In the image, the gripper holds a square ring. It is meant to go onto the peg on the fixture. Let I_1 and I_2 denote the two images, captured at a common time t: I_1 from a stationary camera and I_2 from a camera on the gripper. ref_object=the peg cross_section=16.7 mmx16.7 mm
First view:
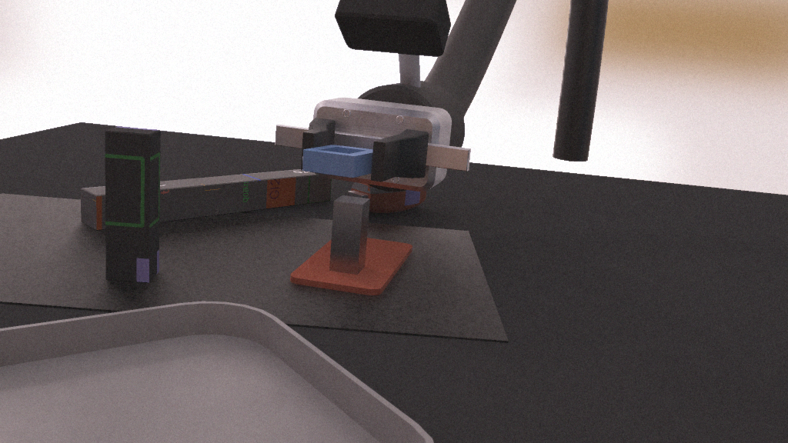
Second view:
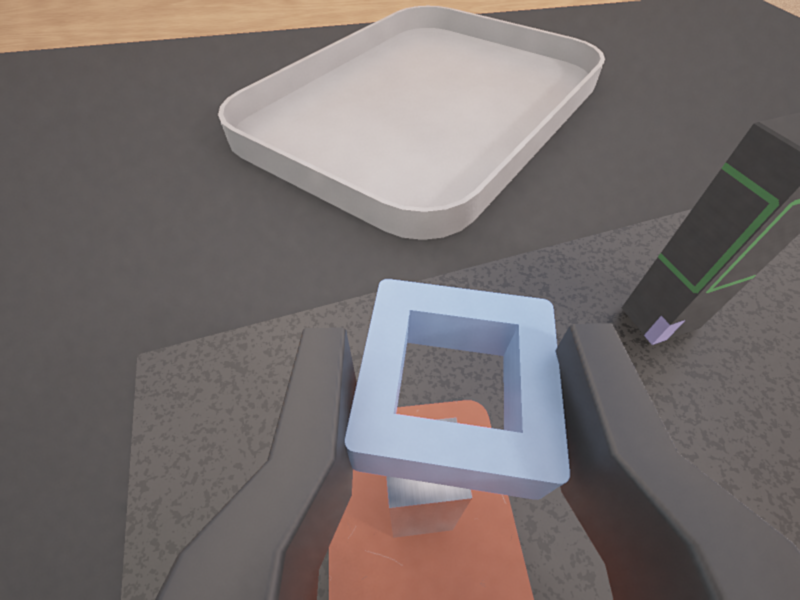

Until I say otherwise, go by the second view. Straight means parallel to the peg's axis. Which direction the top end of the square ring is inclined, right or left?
It is inclined to the right.
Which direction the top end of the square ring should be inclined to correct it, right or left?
It should be inclined to the left.
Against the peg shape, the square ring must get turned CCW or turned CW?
CCW
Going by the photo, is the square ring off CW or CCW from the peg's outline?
It's off 14° CW.
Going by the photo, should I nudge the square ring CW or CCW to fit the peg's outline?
Nudge it 14° CCW.
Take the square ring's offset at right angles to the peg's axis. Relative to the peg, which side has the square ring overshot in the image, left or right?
Right
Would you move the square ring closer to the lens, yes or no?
Yes
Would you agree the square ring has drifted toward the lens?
No
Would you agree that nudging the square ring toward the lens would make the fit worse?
No
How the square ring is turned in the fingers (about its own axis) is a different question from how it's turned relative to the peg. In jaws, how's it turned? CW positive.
+9°
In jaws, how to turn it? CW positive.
-9°
